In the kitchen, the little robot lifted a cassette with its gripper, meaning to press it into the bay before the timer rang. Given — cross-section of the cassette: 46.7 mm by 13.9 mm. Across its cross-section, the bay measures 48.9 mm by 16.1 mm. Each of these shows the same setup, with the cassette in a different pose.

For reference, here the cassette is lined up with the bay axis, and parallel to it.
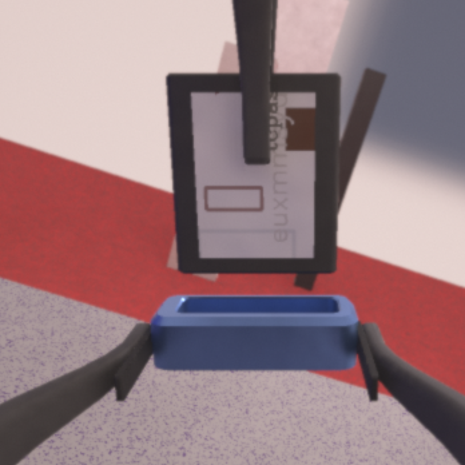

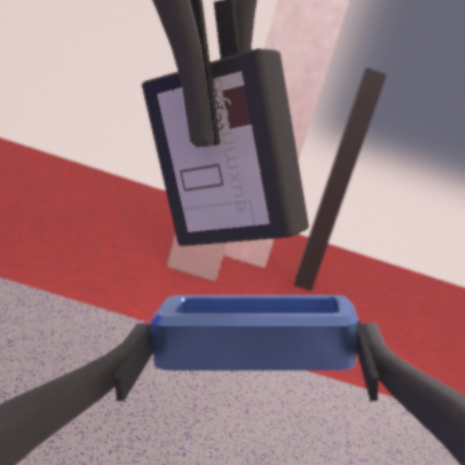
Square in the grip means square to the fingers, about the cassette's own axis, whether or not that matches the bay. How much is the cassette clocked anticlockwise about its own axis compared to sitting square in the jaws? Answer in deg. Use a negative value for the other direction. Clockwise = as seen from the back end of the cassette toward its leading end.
0
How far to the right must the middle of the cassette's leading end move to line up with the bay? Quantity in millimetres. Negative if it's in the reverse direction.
5
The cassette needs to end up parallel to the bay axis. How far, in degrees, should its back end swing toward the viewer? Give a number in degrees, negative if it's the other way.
3
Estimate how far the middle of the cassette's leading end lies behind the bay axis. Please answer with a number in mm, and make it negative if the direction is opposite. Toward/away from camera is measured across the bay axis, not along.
22
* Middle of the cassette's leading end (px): [241, 238]
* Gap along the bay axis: 16 mm

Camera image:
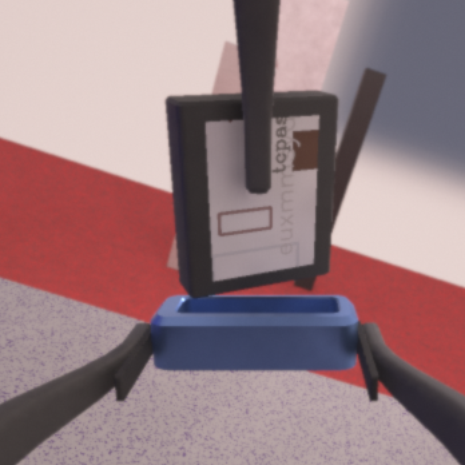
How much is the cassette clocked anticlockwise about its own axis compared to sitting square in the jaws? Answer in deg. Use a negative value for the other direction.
23
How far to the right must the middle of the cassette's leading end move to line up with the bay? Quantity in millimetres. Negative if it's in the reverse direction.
1
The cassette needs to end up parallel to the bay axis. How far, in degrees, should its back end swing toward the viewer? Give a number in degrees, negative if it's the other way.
-9
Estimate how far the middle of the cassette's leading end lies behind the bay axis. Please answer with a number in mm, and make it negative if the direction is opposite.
6
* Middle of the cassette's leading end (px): [256, 278]
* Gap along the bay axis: 7 mm

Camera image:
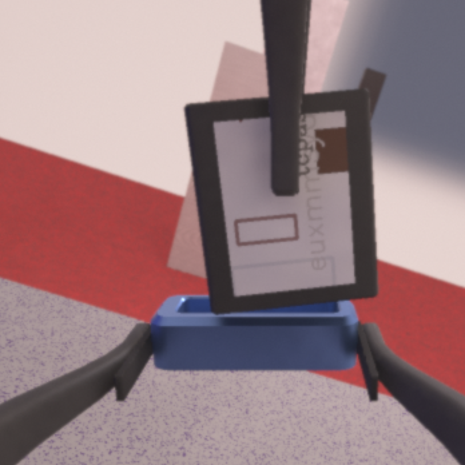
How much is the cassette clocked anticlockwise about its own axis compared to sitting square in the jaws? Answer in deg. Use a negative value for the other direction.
8
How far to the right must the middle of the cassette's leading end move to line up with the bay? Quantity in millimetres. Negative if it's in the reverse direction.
-10
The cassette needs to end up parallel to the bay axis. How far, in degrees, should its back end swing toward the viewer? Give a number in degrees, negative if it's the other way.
1
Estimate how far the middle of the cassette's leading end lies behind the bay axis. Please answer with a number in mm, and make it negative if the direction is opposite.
-13
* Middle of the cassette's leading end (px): [294, 300]
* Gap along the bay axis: 5 mm

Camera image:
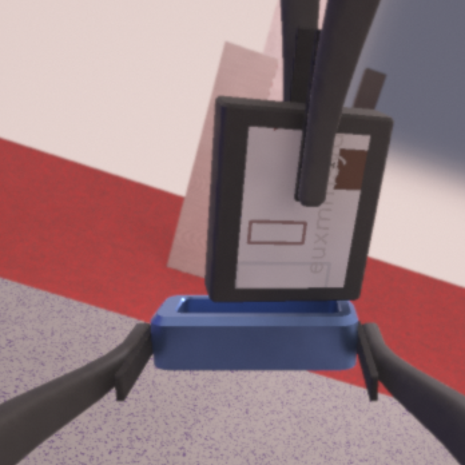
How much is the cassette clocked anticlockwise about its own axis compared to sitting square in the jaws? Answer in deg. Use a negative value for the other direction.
0
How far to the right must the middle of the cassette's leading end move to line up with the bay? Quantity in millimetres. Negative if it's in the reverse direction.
-7
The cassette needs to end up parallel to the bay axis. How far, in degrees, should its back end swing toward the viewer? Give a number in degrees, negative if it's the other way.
-9
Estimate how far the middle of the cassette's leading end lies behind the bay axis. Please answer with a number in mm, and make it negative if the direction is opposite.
-1
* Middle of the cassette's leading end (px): [282, 292]
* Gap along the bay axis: 4 mm

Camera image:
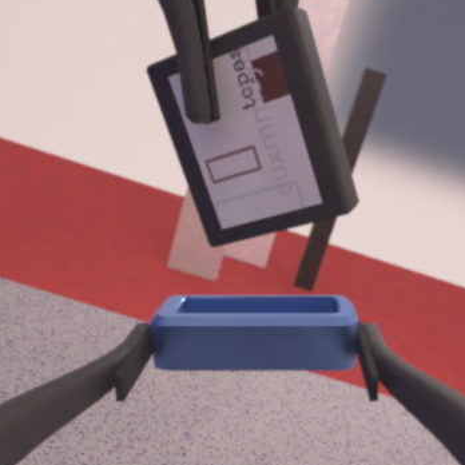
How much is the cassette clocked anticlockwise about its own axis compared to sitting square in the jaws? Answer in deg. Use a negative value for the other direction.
29
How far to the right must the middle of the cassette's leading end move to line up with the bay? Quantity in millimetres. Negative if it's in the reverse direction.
-8
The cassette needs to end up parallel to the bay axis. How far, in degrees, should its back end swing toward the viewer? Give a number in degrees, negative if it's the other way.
1
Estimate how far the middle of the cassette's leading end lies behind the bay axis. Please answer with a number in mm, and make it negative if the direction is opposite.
3
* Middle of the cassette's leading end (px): [283, 226]
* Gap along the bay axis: 23 mm

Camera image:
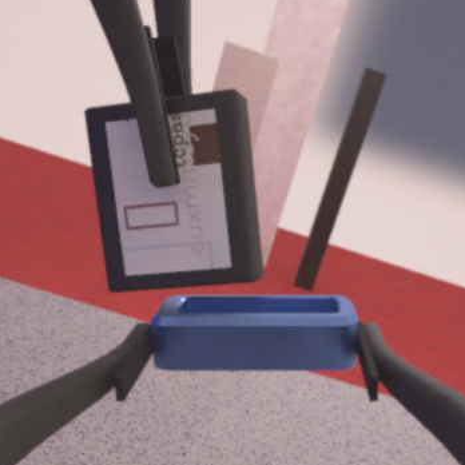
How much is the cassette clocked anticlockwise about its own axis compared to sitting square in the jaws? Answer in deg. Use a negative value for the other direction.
1
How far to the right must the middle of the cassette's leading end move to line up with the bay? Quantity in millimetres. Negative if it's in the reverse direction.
22
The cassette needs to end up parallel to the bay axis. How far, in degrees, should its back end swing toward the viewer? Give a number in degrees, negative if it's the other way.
10
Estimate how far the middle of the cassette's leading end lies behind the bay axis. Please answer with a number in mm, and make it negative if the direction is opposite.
5
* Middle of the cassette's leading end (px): [187, 285]
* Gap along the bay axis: 6 mm

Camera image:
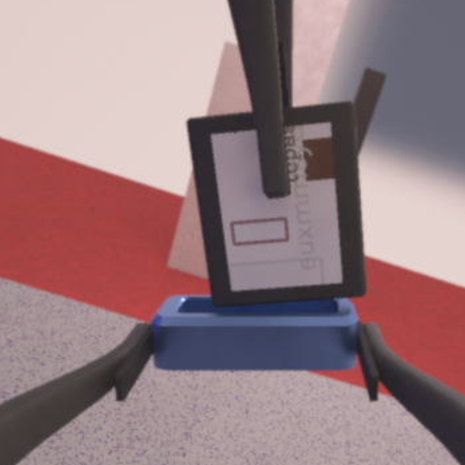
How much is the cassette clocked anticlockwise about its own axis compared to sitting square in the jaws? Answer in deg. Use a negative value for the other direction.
2
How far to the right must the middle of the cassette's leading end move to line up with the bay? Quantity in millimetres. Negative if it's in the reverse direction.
-10
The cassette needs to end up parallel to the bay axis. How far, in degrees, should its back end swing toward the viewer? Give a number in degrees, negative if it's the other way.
2
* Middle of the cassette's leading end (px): [290, 296]
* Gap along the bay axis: 2 mm
